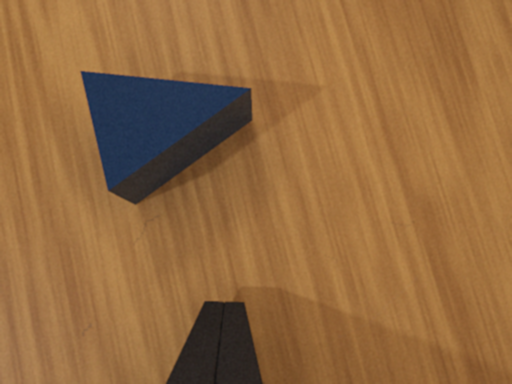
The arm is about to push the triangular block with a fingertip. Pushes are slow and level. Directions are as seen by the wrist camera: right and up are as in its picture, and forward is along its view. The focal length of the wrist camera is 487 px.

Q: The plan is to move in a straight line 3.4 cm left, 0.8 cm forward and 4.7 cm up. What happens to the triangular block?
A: It slides, and turns clockwise by about 35° (seen from above).
